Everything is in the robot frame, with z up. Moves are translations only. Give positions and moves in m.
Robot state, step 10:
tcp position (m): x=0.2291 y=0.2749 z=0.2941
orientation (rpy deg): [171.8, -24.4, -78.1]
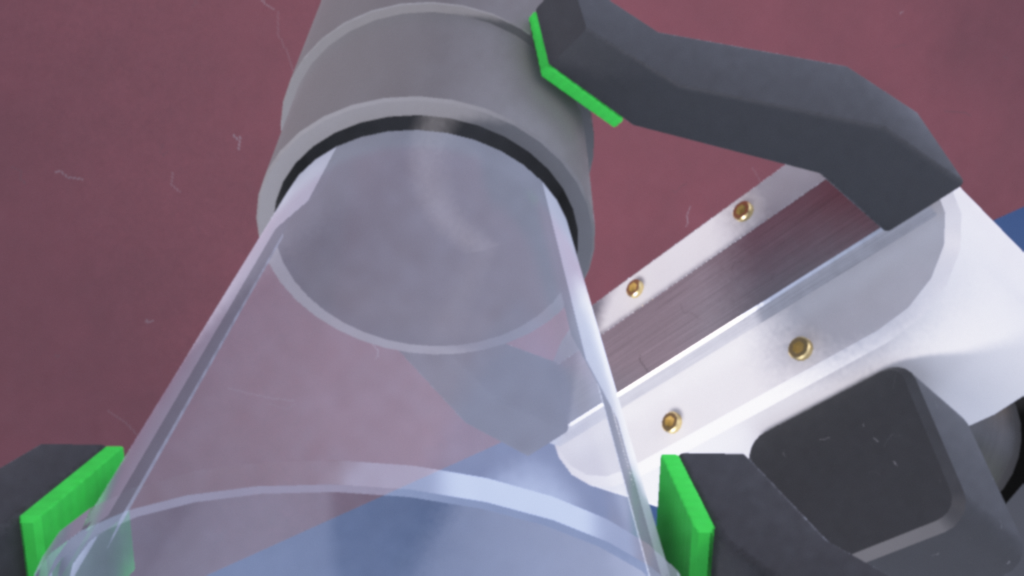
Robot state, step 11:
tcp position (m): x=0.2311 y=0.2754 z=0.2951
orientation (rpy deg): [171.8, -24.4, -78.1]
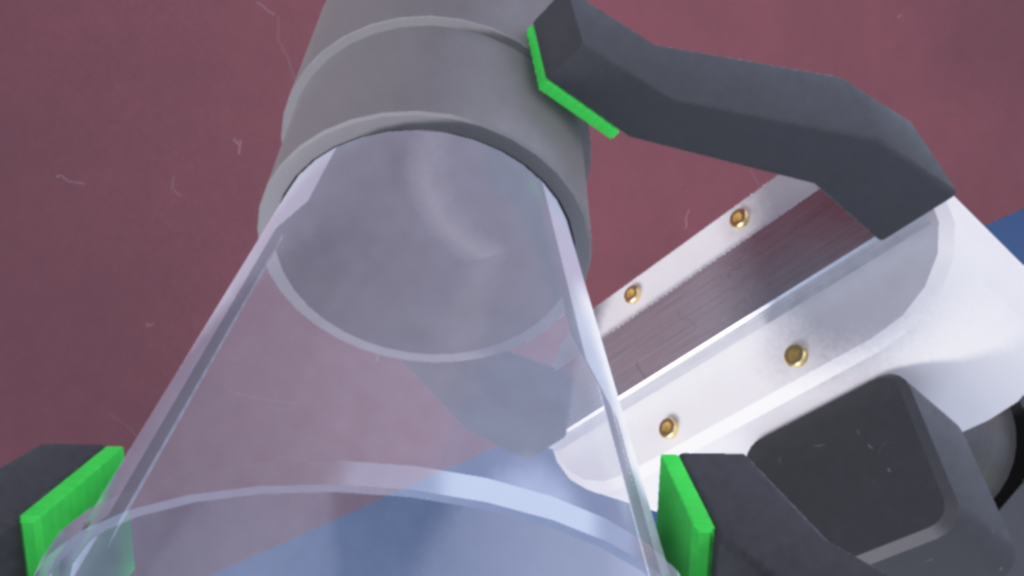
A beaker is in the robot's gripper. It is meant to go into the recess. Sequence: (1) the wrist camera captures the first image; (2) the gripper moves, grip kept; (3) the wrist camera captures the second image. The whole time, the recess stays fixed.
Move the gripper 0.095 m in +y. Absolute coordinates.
x=0.2311 y=0.3704 z=0.2951
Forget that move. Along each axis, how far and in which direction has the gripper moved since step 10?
x=0.0020 y=0.0005 z=0.0010
